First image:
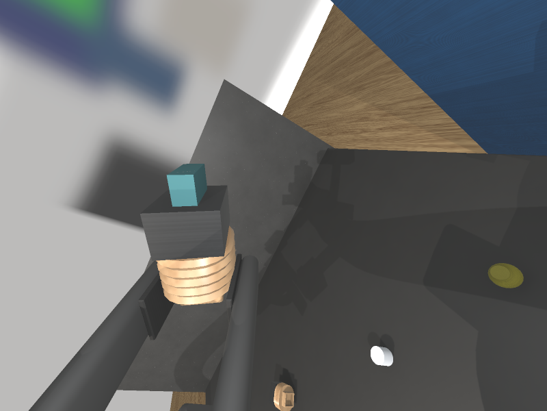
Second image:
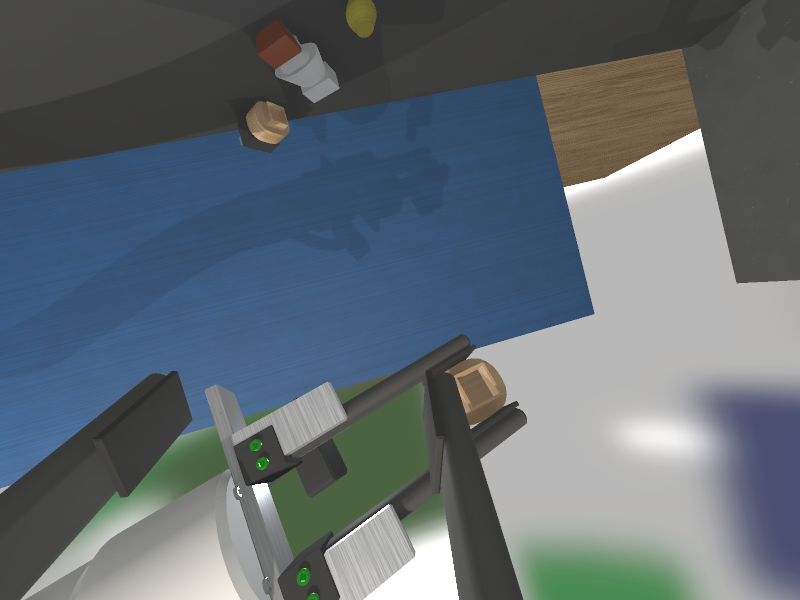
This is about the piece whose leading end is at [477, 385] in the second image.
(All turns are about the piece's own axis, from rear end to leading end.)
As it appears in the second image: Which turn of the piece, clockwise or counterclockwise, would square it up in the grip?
counterclockwise

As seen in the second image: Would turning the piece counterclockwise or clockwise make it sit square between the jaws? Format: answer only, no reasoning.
counterclockwise

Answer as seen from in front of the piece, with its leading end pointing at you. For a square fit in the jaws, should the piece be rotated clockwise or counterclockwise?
counterclockwise

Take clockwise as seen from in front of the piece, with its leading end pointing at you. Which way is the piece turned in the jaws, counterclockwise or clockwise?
clockwise
